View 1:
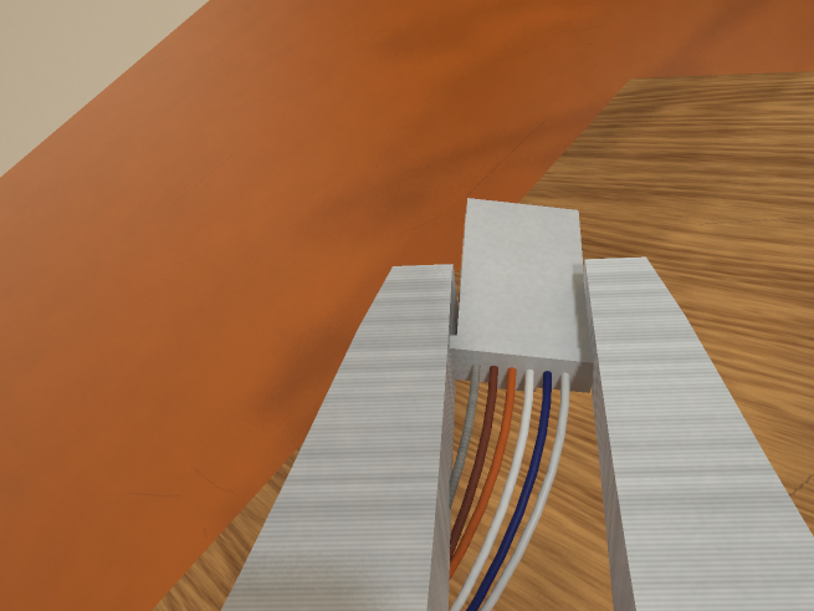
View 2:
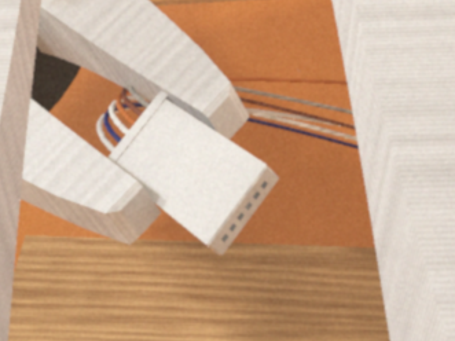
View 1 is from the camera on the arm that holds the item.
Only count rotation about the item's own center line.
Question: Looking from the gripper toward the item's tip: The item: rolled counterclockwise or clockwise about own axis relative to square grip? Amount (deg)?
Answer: Clockwise, 10°
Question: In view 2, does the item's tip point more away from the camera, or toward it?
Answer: Toward
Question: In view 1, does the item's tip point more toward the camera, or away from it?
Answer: Away
